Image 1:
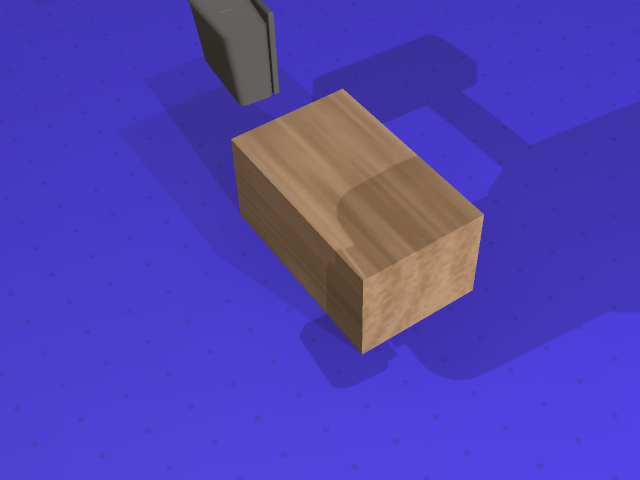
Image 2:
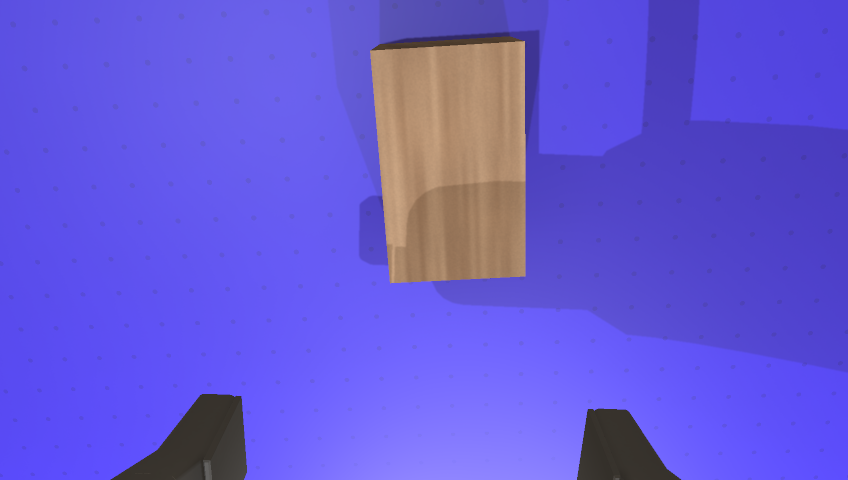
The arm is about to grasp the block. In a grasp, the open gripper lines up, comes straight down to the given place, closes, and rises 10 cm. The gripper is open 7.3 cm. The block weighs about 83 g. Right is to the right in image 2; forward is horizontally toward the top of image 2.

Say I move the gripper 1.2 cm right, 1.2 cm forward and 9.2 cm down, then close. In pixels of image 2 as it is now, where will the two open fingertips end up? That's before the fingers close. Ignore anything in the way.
(349, 237) and (558, 245)

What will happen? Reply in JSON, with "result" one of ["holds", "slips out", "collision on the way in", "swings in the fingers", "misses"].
{"result": "holds"}
